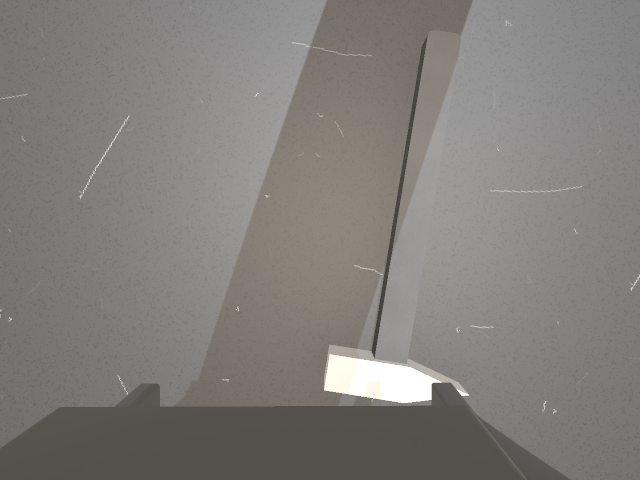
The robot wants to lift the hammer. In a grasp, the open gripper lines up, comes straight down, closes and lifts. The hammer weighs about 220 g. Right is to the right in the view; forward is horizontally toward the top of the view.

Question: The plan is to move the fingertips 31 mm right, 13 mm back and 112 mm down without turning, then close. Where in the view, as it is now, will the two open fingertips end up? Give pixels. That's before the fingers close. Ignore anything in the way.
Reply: (285, 347) and (439, 346)

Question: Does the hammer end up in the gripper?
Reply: Yes.

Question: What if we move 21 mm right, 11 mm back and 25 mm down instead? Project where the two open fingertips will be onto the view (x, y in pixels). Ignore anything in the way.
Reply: (239, 404) and (471, 403)

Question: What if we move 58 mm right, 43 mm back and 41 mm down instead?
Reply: (335, 465) and (546, 464)

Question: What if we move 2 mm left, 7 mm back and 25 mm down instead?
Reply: (178, 391) and (409, 391)

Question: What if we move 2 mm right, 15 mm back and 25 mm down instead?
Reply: (189, 412) and (419, 412)
